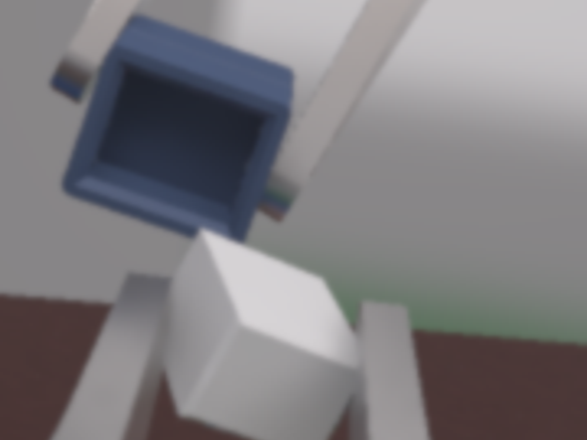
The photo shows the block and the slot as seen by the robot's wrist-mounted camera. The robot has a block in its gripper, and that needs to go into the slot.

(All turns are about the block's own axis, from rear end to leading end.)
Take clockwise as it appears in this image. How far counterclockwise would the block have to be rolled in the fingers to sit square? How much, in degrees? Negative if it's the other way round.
23
